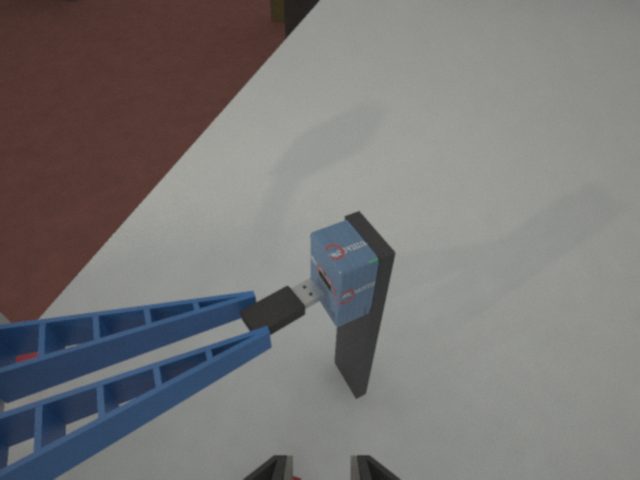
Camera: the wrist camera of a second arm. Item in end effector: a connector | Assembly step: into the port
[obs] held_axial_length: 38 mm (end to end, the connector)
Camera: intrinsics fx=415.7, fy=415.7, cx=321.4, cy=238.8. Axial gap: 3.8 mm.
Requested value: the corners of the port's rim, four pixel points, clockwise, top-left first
(319, 268), (331, 286), (330, 292), (319, 274)
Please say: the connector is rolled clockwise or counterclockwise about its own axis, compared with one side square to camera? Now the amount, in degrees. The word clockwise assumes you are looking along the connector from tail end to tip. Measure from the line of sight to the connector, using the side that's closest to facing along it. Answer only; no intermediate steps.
Counterclockwise, 31.7°
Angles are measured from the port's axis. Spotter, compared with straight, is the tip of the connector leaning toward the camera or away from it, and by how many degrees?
Away from the camera, 4.9°
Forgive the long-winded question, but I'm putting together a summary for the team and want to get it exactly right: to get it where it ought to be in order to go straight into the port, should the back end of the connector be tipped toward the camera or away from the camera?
Away
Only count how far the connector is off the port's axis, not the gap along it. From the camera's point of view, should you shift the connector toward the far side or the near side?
The near side
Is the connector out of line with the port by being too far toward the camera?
No
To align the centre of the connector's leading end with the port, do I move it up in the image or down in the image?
Up
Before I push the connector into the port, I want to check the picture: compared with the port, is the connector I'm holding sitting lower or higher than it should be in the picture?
lower
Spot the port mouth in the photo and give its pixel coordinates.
(324, 280)
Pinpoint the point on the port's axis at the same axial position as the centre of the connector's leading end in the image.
(318, 283)
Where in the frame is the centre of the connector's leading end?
(317, 288)
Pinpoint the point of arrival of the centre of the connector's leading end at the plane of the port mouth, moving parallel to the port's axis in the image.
(323, 285)
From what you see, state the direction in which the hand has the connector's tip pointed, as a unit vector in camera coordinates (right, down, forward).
[0.81, -0.41, 0.42]
